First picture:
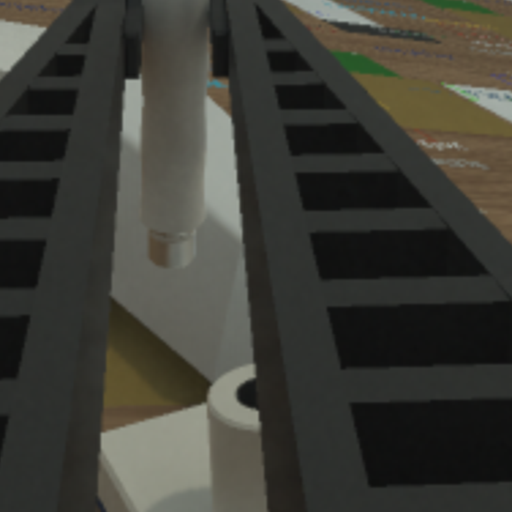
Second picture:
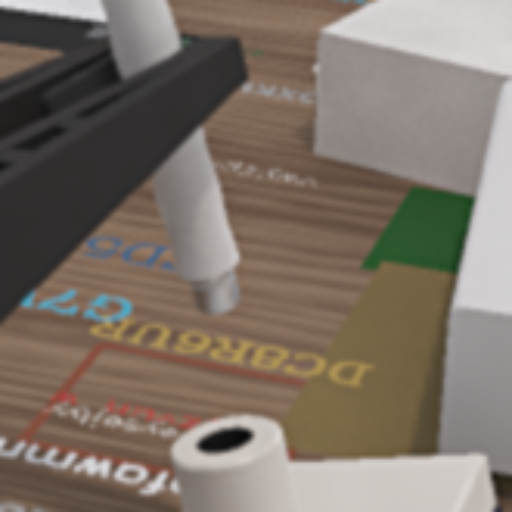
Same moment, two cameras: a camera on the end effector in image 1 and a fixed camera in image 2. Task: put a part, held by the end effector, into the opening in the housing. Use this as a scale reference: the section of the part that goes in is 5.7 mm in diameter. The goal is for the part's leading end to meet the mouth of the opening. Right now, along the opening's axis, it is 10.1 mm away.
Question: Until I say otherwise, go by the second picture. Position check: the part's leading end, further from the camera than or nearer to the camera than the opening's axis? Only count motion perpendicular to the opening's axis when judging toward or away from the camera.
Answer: Further
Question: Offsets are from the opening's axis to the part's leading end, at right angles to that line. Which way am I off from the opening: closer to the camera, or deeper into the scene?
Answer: Deeper into the scene.
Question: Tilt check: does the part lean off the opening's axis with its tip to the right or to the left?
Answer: Right
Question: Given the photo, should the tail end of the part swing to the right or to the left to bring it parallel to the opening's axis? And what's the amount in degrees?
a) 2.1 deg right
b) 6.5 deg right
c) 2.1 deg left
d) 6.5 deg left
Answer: a
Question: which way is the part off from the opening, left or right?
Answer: right
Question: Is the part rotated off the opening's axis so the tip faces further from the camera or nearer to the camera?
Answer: Further
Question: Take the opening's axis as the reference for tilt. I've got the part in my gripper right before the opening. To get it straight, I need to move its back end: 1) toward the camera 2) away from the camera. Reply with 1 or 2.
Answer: 2
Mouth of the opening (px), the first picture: (266, 392)
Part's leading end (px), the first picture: (171, 255)
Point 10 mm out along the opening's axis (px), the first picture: (262, 310)
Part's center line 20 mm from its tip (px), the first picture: (174, 103)
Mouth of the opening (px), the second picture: (224, 440)
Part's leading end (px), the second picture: (218, 302)
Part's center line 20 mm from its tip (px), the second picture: (177, 157)
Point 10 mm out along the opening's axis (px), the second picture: (205, 361)
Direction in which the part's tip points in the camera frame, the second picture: [0.27, 0.89, 0.38]
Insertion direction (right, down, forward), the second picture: [0.24, 0.94, 0.26]
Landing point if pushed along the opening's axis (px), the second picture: (236, 378)
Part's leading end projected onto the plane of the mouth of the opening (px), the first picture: (176, 333)
